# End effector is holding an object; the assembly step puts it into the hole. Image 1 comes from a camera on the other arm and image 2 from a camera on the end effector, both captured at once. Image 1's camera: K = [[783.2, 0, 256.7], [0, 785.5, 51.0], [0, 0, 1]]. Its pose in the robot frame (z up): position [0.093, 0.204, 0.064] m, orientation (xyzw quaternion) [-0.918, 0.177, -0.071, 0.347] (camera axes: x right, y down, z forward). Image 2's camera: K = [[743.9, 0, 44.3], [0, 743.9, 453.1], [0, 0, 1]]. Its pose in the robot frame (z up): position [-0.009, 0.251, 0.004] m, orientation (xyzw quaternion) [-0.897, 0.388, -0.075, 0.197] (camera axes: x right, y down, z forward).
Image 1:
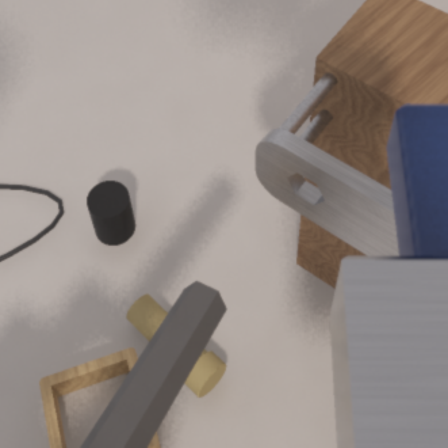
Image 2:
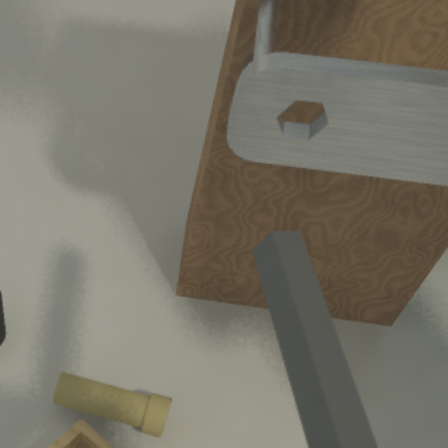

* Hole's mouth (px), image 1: (305,189)
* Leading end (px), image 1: (205,299)
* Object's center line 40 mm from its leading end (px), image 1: (128,423)
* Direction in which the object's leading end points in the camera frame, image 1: [0.40, -0.49, 0.78]
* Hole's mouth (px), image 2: (302,120)
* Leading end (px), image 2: (279,251)
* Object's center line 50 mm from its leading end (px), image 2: (327,400)
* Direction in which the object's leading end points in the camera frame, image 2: [0.00, -0.78, 0.63]
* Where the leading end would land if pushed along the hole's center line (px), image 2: (289,119)
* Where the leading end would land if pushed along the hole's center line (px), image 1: (296,183)
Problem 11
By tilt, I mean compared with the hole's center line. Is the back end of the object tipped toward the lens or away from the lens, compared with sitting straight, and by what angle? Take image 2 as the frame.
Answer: Toward the lens, 12°
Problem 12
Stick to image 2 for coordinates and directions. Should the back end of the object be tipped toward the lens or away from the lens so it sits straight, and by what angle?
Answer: Away from the lens, 12°
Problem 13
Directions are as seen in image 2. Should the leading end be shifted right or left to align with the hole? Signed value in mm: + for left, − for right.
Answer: -3.4
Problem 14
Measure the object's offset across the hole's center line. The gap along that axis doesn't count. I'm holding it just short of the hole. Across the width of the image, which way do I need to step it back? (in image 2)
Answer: To the right.
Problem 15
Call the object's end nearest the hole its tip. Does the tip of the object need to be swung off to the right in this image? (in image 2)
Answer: Yes.
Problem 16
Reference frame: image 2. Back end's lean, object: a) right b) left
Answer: a
